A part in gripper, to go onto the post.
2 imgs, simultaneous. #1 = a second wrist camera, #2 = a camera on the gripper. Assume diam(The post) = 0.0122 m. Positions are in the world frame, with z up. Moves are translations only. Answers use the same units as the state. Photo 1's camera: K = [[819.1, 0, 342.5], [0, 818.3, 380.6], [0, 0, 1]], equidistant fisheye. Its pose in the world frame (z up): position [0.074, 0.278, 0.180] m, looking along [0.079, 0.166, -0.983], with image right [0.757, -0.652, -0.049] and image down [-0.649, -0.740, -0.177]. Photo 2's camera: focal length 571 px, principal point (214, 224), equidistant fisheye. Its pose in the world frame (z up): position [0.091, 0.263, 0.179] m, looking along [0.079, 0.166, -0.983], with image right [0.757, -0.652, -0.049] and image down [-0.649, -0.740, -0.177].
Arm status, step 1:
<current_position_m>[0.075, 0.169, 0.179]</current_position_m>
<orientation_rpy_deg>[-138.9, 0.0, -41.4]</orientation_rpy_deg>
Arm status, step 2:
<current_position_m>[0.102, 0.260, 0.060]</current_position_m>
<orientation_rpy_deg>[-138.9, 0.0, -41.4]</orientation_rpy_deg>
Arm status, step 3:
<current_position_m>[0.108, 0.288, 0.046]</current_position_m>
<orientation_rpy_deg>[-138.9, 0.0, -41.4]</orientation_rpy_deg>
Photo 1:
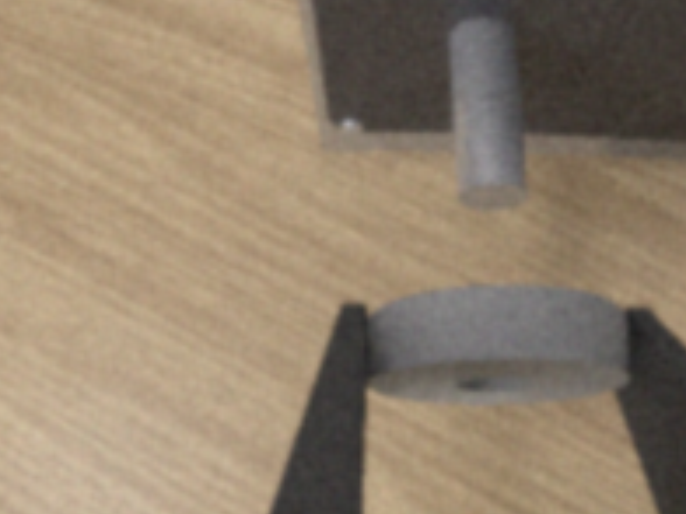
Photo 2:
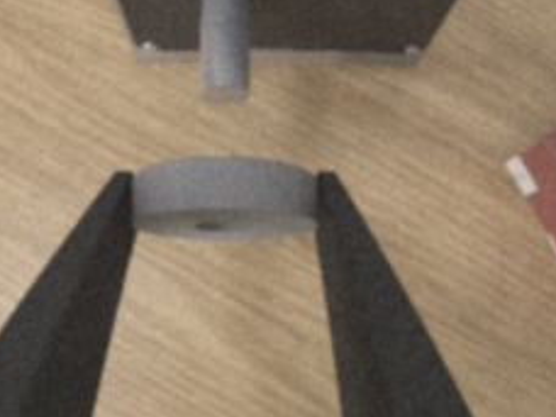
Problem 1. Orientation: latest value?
[-138.9, 0.0, -41.4]

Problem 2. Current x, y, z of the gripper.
[0.108, 0.288, 0.046]

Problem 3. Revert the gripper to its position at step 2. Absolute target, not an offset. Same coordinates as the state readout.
[0.102, 0.260, 0.060]
